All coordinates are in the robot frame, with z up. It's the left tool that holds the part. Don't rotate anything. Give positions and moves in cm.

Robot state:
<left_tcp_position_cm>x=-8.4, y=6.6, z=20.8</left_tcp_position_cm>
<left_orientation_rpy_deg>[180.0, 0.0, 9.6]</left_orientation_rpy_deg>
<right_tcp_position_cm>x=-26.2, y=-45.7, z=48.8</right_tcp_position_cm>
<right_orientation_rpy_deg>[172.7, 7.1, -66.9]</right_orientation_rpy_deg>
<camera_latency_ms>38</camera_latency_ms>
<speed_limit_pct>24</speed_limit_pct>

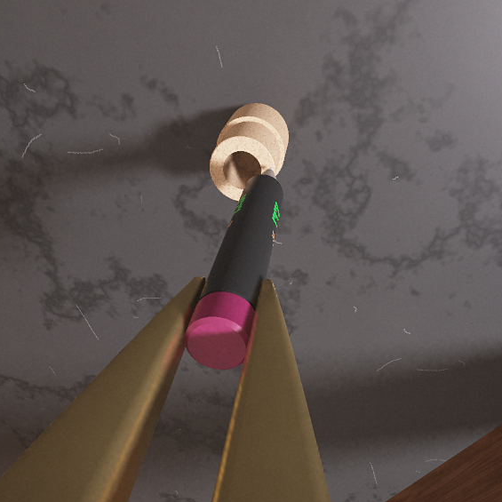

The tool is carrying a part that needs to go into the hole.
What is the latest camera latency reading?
38 ms
